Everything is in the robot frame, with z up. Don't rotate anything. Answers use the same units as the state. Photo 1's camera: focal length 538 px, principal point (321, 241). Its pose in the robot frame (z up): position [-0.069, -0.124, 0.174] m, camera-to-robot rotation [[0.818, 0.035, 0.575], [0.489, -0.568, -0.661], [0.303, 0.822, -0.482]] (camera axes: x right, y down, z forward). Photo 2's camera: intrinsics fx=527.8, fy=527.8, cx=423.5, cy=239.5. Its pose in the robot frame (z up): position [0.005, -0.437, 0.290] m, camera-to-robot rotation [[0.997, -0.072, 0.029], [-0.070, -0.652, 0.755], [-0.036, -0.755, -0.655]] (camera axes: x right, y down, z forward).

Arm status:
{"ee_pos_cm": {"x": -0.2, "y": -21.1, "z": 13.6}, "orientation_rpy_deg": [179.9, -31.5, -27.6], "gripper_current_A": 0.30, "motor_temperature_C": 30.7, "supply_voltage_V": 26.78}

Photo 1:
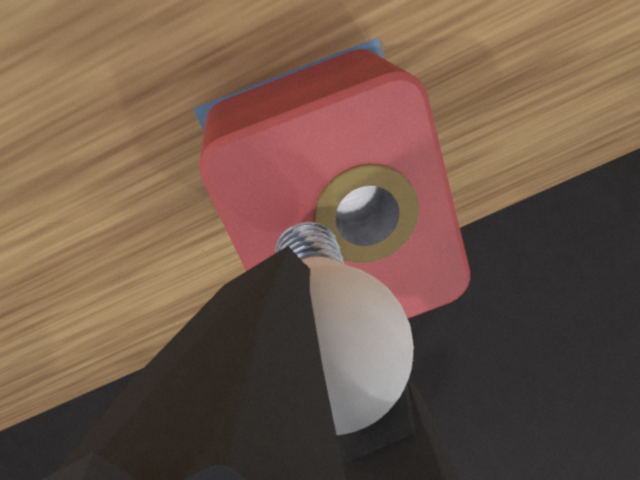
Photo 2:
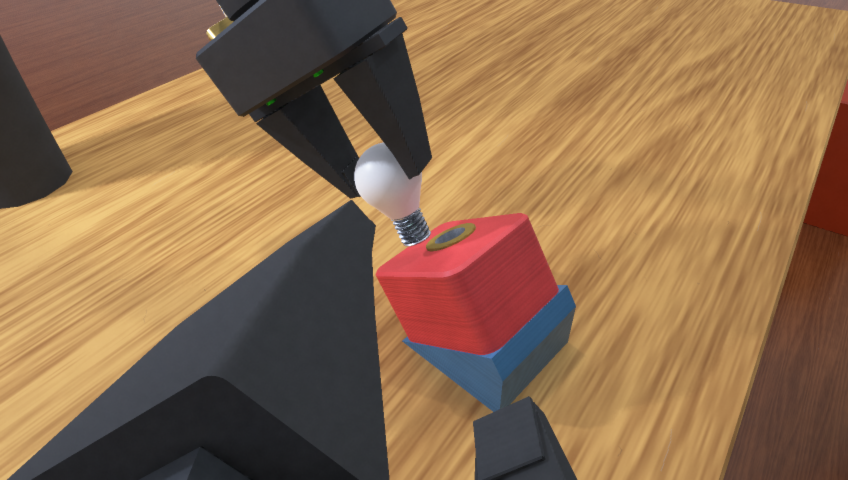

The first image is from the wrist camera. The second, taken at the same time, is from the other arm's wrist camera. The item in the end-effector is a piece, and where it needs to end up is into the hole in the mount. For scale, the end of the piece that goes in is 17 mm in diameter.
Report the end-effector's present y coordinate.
-21.1
